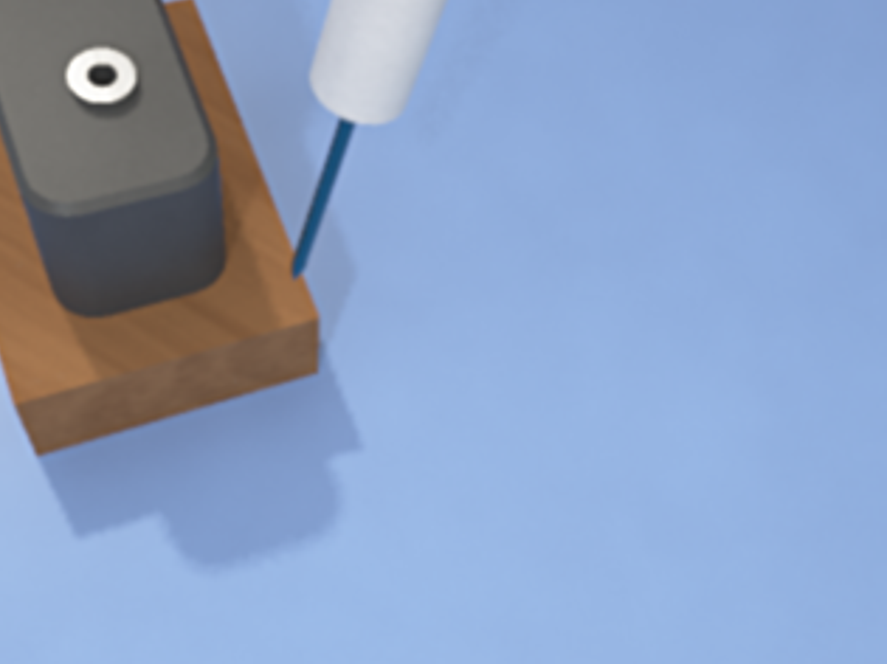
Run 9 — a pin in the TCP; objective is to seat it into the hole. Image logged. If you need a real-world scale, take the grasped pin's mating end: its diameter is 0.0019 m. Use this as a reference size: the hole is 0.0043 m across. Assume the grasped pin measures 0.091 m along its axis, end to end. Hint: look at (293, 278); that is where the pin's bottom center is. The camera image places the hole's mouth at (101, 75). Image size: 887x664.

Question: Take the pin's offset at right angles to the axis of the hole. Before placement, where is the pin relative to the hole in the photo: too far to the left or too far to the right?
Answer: It's too far to the right.
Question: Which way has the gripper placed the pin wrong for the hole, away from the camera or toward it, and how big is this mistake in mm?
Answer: Toward the camera, 39 mm.
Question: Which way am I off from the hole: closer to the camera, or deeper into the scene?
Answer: Closer to the camera.
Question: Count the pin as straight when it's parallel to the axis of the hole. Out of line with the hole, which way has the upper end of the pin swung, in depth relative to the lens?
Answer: Away from the lens
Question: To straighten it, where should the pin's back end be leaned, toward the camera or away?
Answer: It should be leaned toward the camera.
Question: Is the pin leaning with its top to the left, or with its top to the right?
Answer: Top to the right
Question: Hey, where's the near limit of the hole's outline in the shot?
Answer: (103, 87)
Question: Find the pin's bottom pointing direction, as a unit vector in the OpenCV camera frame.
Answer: [-0.34, 0.50, 0.79]
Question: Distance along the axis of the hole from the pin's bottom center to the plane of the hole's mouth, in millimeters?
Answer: 8 mm
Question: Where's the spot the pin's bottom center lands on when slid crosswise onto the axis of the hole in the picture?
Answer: (94, 38)
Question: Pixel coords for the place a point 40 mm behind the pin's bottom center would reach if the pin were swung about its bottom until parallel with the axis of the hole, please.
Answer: (295, 78)
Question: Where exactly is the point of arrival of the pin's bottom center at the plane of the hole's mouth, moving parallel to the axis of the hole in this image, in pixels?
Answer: (293, 308)
